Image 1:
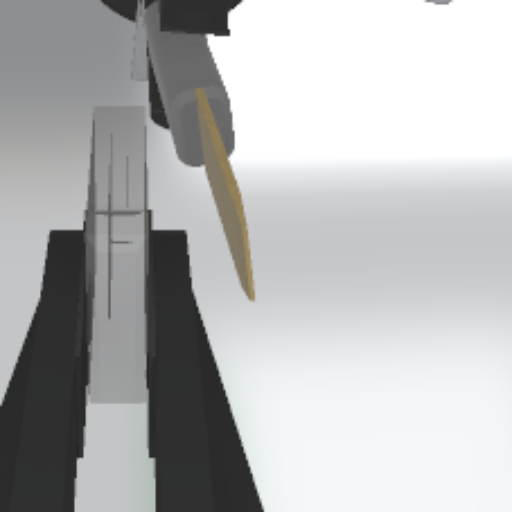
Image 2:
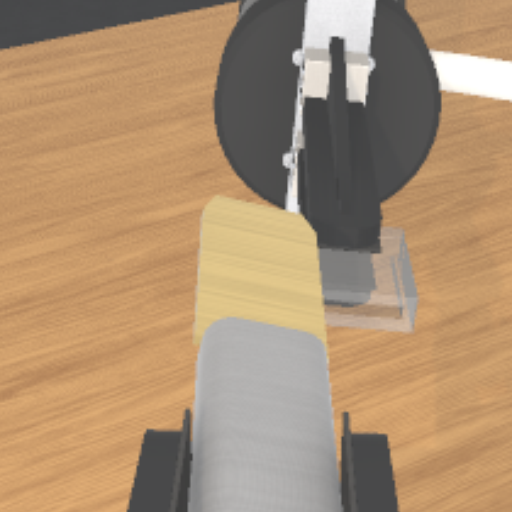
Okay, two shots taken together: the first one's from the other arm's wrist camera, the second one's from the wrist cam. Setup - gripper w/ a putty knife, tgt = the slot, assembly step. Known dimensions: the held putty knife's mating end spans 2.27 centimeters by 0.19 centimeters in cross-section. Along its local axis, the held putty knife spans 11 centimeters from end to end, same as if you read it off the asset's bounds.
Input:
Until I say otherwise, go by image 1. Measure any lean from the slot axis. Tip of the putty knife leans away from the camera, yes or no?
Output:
Yes

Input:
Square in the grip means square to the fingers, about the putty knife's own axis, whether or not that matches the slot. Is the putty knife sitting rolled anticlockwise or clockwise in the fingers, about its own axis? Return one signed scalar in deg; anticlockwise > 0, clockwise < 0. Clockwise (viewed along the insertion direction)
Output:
-14

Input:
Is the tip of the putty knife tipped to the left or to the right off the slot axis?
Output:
right

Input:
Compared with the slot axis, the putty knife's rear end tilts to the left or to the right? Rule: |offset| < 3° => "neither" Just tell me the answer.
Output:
left

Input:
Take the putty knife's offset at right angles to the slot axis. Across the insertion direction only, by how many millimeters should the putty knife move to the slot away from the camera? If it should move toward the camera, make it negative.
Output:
-24.1 mm

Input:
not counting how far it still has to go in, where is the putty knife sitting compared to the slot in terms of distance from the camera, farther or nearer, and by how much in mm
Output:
farther, 24.1 mm

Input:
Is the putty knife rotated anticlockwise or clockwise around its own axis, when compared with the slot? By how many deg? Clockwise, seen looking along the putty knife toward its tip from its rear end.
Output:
clockwise, 9°

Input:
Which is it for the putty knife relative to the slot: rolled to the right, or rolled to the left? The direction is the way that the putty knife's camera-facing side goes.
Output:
left
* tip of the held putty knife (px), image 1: (248, 265)
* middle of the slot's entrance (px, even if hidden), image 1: (119, 182)
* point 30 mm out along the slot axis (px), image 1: (121, 108)
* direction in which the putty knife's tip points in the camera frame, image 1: [0.10, 0.55, -0.83]
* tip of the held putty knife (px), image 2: (258, 206)
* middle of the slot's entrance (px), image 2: (349, 310)
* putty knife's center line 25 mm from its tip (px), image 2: (259, 268)
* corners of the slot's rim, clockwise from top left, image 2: (296, 299), (403, 309), (401, 321), (294, 311)
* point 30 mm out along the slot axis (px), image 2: (355, 377)
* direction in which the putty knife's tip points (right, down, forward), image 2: [-0.02, -0.60, 0.80]
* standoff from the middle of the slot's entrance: 6.6 mm
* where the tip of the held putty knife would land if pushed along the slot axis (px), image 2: (259, 195)
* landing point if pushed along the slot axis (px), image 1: (252, 285)

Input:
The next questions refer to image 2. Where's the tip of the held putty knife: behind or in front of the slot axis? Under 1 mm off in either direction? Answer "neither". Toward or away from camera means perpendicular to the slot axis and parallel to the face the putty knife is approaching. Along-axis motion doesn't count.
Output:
in front

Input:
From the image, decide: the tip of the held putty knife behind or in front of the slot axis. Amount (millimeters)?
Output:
in front, 27.0 mm
